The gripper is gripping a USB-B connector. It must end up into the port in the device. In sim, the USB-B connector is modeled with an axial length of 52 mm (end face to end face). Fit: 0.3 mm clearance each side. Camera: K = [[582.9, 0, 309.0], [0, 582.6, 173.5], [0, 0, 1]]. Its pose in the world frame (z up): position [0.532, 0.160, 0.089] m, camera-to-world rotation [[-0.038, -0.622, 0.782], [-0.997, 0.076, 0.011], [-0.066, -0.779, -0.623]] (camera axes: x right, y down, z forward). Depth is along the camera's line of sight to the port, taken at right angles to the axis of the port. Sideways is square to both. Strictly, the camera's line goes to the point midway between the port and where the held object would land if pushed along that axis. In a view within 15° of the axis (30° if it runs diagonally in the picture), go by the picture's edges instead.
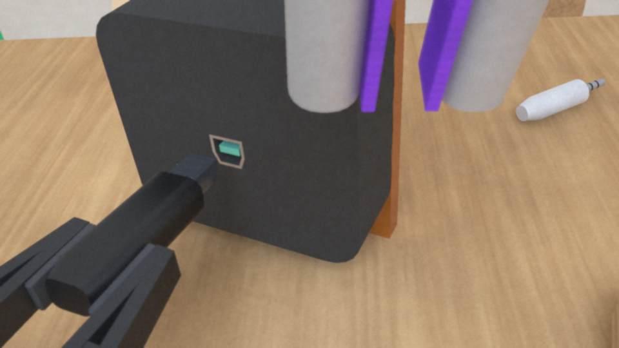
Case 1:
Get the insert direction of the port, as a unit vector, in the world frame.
[0.89, -0.46, 0.00]
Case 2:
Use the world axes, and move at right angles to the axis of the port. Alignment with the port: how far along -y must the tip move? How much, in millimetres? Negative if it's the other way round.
0.1
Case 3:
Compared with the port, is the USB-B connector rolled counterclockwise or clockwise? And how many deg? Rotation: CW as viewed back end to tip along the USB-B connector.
clockwise, 0.9 degrees
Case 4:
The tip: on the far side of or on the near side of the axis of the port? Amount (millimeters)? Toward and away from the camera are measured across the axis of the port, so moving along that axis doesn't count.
near side, 1.9 mm
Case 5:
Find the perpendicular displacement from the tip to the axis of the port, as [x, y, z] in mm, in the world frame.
[0.0, -0.1, -2.5]
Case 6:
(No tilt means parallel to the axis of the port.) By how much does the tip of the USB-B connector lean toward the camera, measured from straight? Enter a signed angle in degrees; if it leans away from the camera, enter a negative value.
-8.5°
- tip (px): (204, 167)
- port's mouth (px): (228, 152)
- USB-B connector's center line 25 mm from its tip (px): (149, 220)
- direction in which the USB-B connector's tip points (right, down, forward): [0.36, -0.49, 0.79]
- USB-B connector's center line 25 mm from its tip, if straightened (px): (146, 229)
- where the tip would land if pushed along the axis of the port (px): (226, 144)
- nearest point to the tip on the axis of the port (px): (206, 175)
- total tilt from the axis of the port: 8.8 degrees
